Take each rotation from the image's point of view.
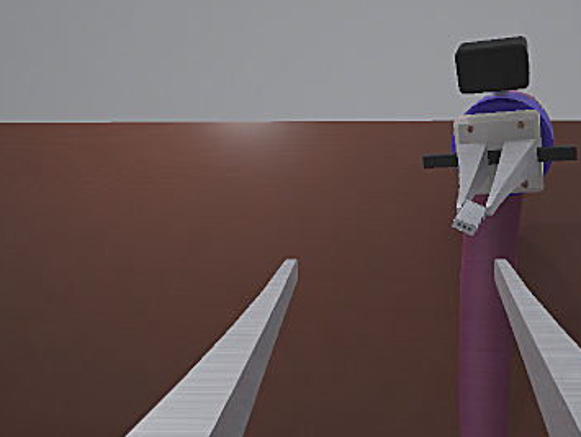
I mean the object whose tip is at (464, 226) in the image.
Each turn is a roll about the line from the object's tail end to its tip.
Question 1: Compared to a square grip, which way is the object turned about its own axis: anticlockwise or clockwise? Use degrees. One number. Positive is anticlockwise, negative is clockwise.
-26
